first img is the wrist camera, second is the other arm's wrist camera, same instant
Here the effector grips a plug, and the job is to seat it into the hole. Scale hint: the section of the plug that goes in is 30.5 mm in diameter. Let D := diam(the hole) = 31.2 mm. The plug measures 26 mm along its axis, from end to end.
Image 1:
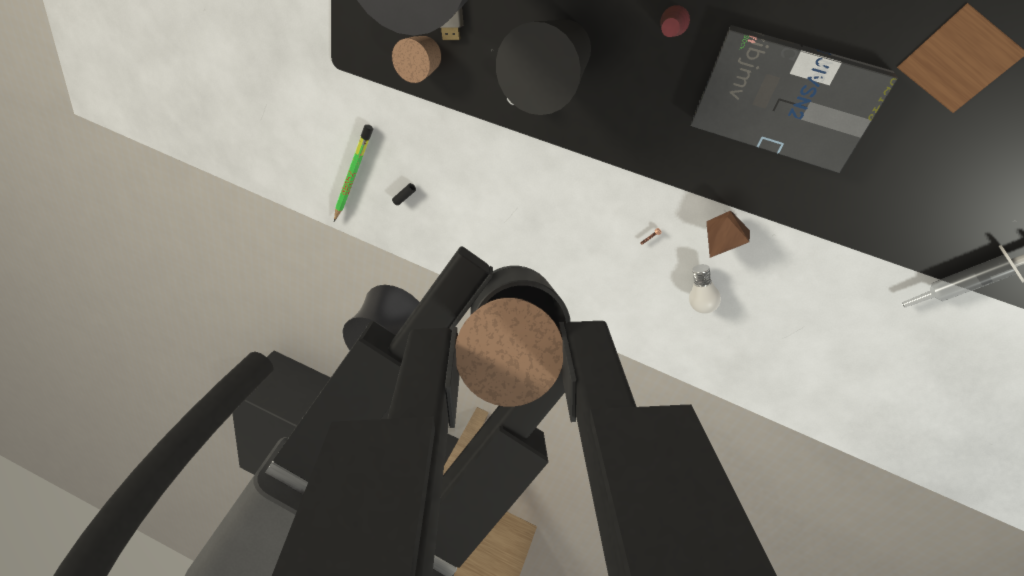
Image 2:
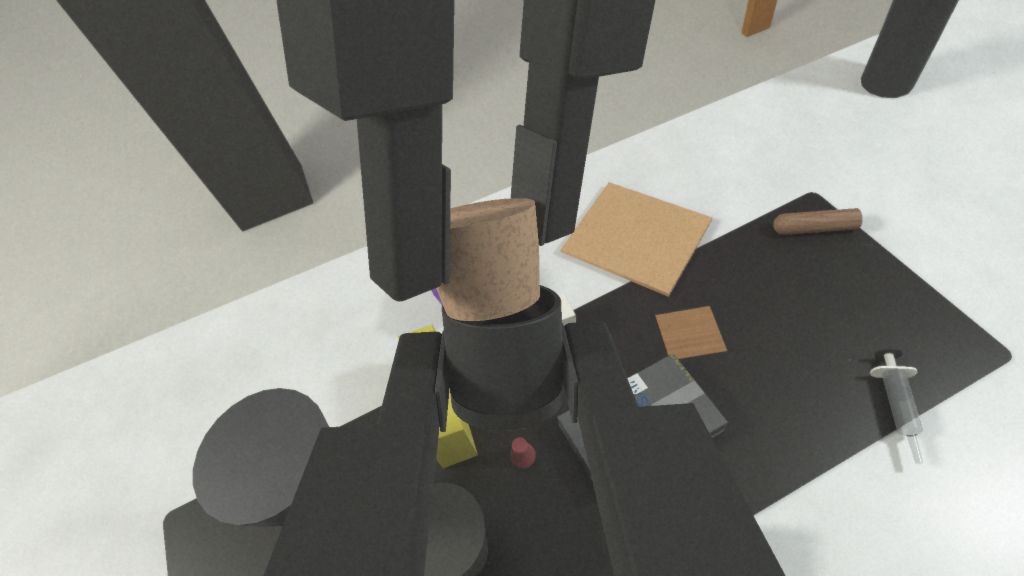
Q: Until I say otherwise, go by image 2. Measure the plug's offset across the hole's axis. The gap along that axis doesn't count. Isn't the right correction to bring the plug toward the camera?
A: No
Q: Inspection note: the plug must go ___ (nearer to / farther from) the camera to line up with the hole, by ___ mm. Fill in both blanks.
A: Farther from, 4.7 mm
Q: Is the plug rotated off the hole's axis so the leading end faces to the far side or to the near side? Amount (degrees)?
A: Near side, 3 deg
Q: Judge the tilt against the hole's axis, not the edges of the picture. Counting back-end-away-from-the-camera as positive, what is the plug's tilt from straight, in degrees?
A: 3 degrees
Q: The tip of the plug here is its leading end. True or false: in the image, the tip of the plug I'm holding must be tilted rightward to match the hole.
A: False
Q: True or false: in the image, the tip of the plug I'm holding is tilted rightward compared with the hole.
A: True
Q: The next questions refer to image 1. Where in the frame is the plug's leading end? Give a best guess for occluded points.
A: [508, 338]
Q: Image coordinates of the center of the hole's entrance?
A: [521, 329]
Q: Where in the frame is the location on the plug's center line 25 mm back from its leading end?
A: [509, 352]
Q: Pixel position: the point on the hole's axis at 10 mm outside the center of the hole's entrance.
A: [524, 337]
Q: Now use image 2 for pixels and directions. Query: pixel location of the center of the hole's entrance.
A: [501, 301]
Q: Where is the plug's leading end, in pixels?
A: [492, 301]
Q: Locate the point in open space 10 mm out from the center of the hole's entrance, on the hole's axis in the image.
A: [499, 269]
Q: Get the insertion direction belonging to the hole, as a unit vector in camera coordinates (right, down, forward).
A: [0.05, 0.93, 0.36]
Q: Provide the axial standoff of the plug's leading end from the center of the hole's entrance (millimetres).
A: 2.1 mm
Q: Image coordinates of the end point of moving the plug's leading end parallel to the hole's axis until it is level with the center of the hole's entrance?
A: [493, 308]
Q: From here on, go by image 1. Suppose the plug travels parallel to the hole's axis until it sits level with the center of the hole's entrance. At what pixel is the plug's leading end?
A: [508, 336]
